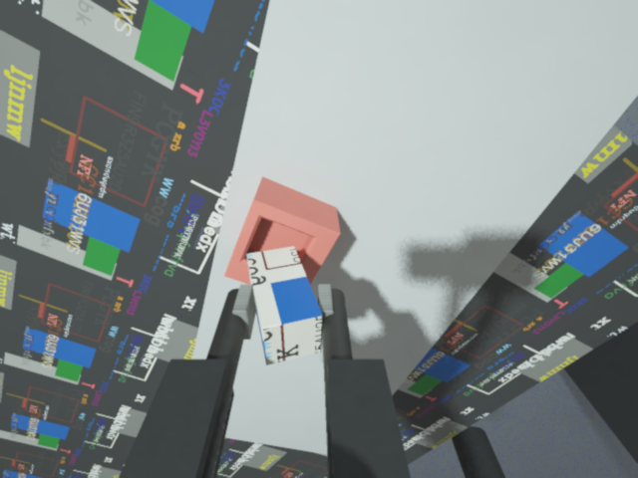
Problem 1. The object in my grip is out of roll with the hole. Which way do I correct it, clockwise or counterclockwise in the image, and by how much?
Clockwise, by 24°.
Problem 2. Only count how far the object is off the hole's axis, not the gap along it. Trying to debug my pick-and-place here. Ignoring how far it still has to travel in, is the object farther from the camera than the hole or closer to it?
Farther
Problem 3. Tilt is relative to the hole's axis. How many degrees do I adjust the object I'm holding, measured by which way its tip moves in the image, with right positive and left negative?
17°
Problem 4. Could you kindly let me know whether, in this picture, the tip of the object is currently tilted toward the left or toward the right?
The tip is tilted toward the left.
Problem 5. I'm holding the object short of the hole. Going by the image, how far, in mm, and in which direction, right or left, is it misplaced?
2 mm, left
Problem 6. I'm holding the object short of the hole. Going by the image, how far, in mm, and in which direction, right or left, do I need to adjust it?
2 mm, right
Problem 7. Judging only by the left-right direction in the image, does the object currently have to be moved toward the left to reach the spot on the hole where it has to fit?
No
